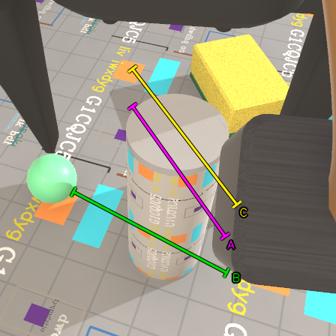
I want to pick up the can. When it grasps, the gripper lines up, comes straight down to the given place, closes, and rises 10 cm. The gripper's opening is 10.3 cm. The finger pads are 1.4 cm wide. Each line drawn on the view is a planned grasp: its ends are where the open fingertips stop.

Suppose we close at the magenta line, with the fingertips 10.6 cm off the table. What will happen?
It's held firmly, and lifts cleanly.
